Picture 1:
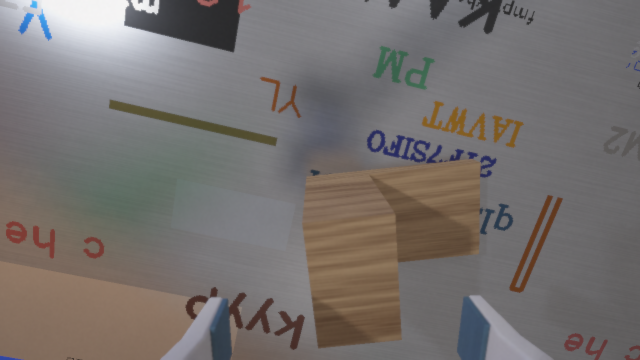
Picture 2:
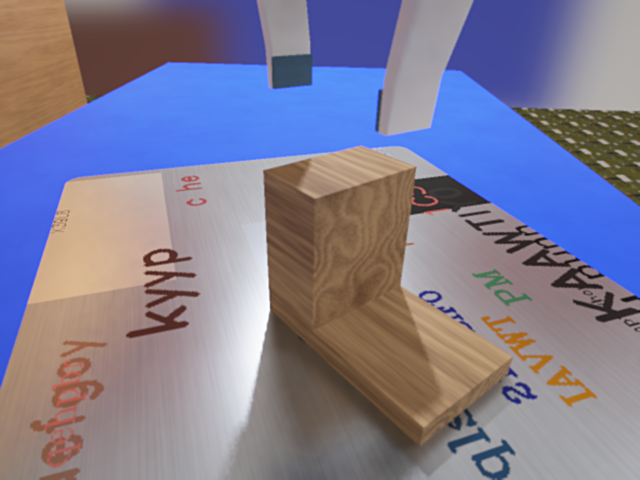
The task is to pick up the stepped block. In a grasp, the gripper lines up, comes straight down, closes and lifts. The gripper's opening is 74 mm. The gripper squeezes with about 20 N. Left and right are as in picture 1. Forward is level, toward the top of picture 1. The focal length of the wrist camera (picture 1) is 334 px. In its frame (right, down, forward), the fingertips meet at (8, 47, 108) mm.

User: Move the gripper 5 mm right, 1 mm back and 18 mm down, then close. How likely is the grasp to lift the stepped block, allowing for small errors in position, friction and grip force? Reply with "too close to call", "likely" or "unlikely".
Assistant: unlikely
